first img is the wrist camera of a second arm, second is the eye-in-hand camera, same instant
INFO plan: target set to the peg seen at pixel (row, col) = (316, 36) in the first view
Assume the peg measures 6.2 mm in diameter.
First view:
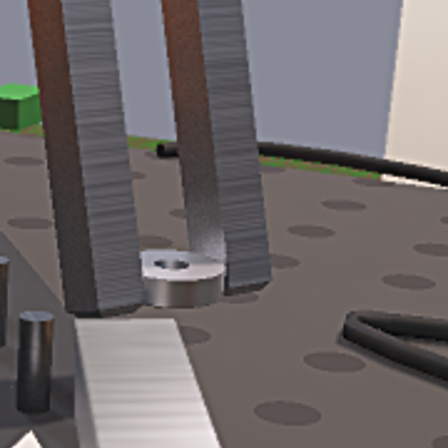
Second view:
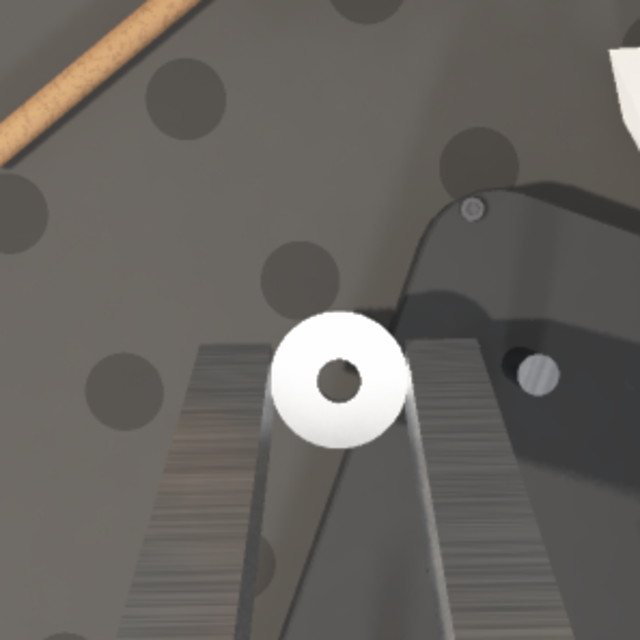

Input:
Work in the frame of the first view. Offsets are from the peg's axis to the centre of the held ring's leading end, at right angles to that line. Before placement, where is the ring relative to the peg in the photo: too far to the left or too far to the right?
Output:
It's too far to the right.
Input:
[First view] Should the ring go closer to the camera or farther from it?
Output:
Closer
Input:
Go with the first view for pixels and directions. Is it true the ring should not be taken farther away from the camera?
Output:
Yes
